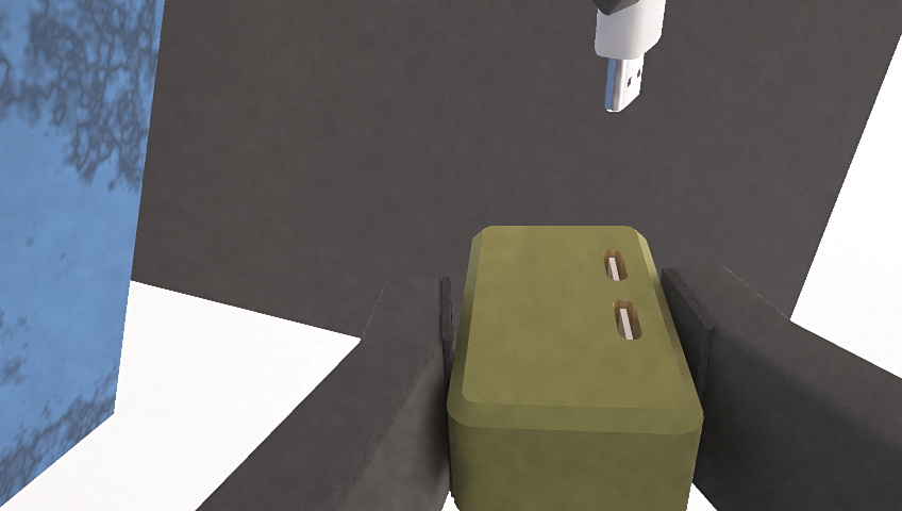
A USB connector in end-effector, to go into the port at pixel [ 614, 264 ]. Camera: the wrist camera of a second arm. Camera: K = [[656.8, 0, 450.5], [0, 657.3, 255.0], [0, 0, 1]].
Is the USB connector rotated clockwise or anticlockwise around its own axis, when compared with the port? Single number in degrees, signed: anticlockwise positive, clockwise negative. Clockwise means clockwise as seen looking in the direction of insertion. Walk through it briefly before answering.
Across its tip, its midline runs from (612, 99) to (631, 103)
Matched to the port, that would run from (611, 101) to (631, 101)
So it's rolled about 26° clockwise
So: -26

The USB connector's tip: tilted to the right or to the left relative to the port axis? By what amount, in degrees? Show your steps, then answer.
Tip at (621, 101)
10 mm back along its center line: (630, 21)
If it were straight, that would be at (628, 20)
The difference has a component of 2.7 px to the right
At about 8.5 px/mm, that's 2.7 / 8.5 = 0.3 mm
Its back end leans asin(0.3 / 10) = 2° that way, so its tip points to the left
So: left, 2 degrees

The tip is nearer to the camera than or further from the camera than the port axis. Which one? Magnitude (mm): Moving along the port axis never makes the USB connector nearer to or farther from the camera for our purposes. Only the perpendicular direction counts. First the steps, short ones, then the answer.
Tip at (621, 101), port at (614, 264)
Gap along the axis ≈ 21.6 mm
Pushed straight in, it lands at (610, 247)
Its miss has a component of 16.2 px further from the camera
Scale that way ≈ 3.42 px/mm
Offset = 16.2 / 3.42 = 4.7 mm
So: further, 4.7 mm

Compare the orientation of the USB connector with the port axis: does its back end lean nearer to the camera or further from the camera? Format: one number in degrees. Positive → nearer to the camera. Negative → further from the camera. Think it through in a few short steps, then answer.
Tip at (621, 101)
10 mm back along its center line: (630, 21)
If it were straight, that would be at (628, 20)
The difference has a component of 1.1 px nearer to the camera
At about 1.53 px/mm, that's 1.1 / 1.53 = 0.7 mm
Its back end leans asin(0.7 / 10) = 4° that way, so its tip points further from the camera
So: +4
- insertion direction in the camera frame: [0.05, 0.87, 0.49]
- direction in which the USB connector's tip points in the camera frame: [0.04, 0.83, 0.55]
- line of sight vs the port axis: 60 degrees
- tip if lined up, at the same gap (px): (627, 112)
